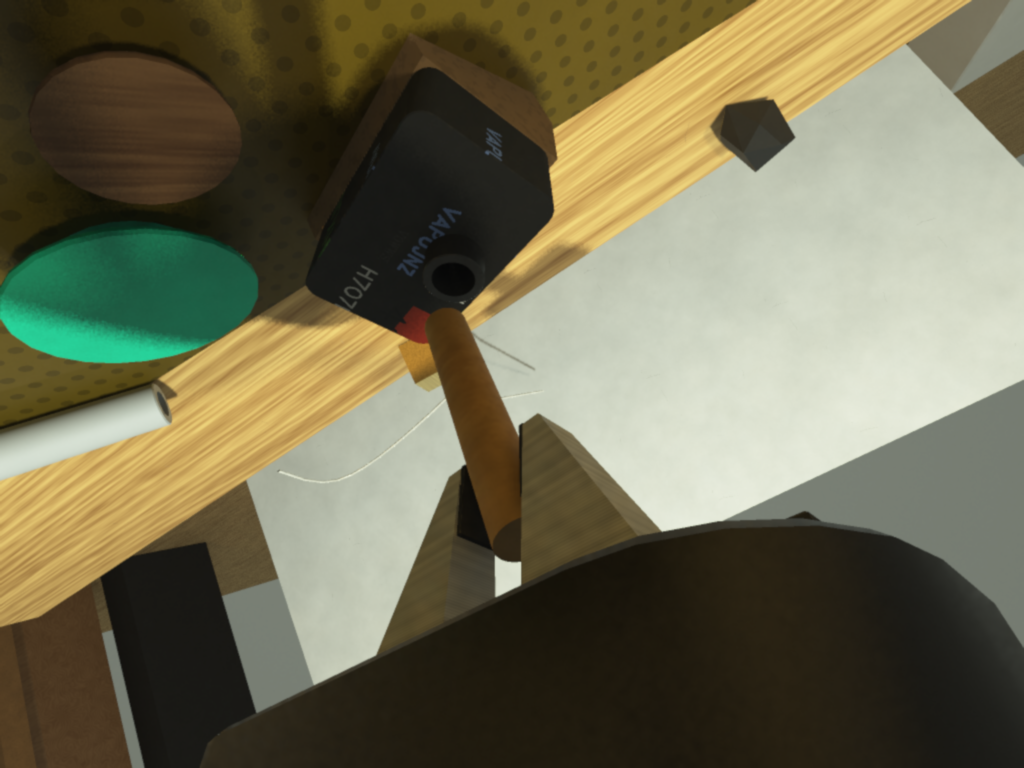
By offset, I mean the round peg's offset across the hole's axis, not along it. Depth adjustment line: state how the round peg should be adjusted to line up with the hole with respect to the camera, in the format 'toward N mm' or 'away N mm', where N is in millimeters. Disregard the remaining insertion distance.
toward 5.5 mm

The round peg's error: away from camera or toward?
Away from the camera.

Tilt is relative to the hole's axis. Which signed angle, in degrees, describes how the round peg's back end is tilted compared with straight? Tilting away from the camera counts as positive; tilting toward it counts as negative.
-17°

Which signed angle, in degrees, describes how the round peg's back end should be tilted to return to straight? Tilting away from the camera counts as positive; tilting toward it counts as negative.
+17°

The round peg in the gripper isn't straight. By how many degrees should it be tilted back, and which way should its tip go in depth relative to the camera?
17°, tip toward the camera

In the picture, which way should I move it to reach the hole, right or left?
right

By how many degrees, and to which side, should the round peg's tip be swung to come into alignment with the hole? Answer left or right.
13 degrees, right
